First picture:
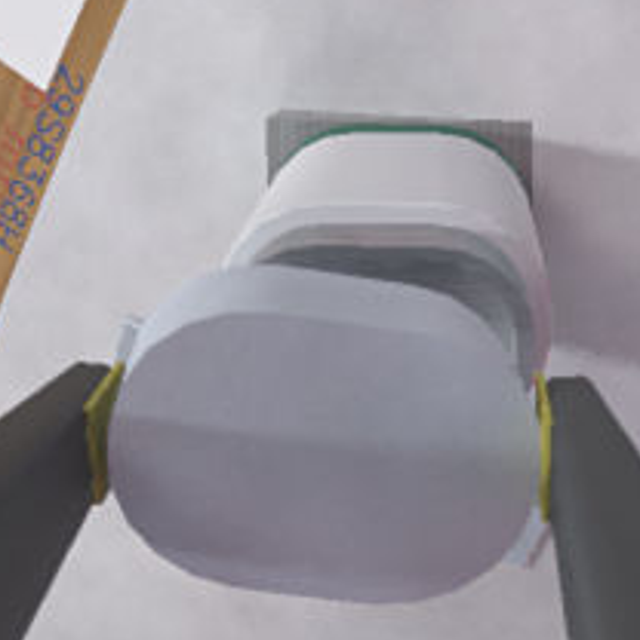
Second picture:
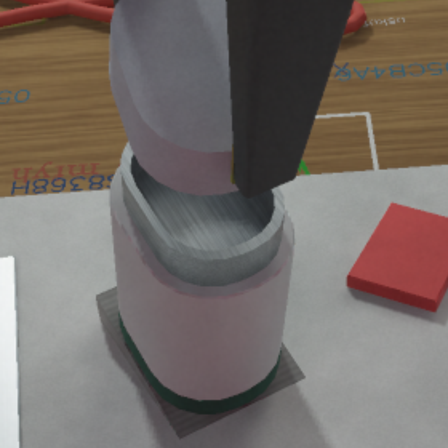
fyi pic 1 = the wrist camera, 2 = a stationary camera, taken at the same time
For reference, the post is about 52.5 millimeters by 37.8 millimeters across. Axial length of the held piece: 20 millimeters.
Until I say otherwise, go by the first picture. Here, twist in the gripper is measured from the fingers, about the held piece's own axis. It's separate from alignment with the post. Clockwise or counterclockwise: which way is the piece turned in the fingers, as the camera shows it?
clockwise

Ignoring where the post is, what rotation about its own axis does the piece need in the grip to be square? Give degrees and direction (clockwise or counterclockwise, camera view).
11° counterclockwise

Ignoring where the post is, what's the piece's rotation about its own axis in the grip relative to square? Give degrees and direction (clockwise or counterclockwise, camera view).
11° clockwise

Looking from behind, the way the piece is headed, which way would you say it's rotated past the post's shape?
Clockwise.

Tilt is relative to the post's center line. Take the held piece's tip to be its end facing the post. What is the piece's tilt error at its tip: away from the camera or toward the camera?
The tip is off by 2° away from the camera.

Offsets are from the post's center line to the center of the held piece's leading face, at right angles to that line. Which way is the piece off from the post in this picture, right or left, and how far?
Left, 7 mm

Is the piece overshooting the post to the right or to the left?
left

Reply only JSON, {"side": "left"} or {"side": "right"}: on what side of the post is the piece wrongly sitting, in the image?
{"side": "left"}

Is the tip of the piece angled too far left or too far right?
Too far left
